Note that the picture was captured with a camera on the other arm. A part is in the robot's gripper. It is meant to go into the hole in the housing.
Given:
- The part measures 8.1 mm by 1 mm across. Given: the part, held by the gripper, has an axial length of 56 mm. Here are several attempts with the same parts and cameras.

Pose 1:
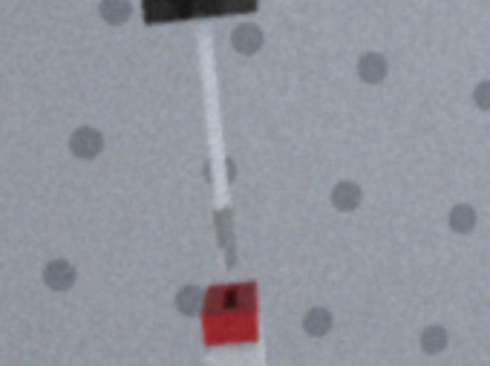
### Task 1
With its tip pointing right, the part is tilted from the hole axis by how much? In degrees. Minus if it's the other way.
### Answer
-0.4
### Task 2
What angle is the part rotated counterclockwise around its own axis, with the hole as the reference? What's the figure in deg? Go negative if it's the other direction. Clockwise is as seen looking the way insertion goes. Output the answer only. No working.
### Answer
-9.6
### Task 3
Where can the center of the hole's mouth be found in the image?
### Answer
(230, 297)
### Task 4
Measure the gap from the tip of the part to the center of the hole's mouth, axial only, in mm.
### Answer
4.2 mm

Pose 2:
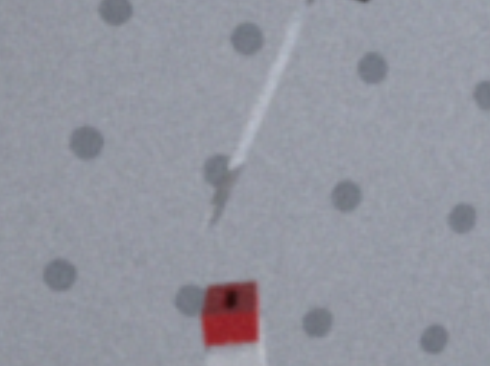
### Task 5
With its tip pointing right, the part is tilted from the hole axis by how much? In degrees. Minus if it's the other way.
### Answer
-28.9
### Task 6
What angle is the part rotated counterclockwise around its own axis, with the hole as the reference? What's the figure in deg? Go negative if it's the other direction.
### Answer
-12.2
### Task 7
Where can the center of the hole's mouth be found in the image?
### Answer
(230, 297)
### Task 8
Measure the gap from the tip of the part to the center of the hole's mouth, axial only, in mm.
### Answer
12.7 mm
